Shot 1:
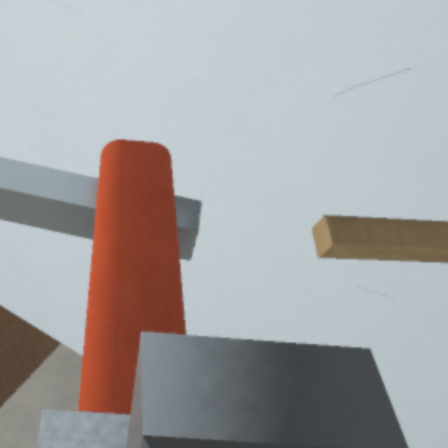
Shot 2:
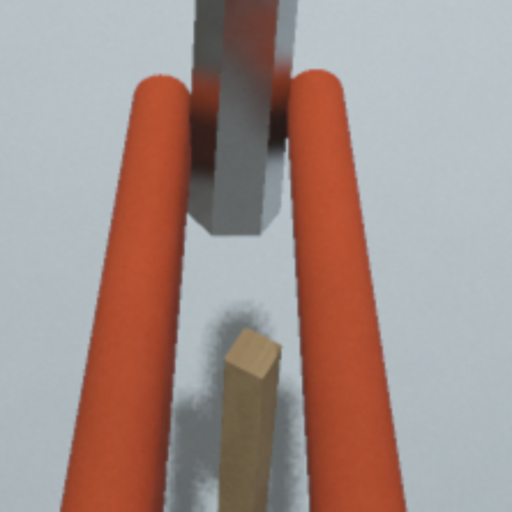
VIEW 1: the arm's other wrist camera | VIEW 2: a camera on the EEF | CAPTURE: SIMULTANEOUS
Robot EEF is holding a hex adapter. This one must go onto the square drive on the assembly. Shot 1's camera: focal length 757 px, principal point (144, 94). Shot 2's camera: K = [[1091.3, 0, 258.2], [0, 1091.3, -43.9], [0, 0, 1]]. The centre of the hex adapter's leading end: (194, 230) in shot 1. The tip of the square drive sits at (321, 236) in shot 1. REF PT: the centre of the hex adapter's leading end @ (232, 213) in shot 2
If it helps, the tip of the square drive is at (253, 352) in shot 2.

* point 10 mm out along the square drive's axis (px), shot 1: (272, 234)
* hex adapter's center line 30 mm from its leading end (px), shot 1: (41, 197)
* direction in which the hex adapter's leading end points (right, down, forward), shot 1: [0.98, 0.22, 0.01]
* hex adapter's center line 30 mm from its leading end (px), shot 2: (246, 10)
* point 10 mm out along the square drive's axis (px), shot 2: (256, 308)
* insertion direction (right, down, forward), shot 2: [-0.05, 0.82, 0.57]
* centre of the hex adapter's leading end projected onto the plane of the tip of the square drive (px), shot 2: (227, 320)
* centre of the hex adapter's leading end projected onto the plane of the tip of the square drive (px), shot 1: (305, 235)
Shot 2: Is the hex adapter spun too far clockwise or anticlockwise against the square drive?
anticlockwise
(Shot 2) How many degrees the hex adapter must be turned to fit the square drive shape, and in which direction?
2.9° clockwise
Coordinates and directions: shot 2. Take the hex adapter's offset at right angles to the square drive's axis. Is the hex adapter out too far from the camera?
Yes
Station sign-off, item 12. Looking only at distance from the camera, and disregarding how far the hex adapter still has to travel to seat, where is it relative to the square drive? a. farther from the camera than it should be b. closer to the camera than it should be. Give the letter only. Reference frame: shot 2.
a
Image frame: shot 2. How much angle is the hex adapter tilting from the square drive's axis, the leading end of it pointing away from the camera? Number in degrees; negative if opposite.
-15.0
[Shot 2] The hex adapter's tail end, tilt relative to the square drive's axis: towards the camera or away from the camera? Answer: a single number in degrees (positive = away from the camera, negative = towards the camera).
15.0
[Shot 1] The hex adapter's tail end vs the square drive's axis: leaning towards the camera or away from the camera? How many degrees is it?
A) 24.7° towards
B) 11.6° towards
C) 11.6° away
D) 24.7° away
C
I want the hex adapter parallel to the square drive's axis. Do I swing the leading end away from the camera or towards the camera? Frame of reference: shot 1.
away
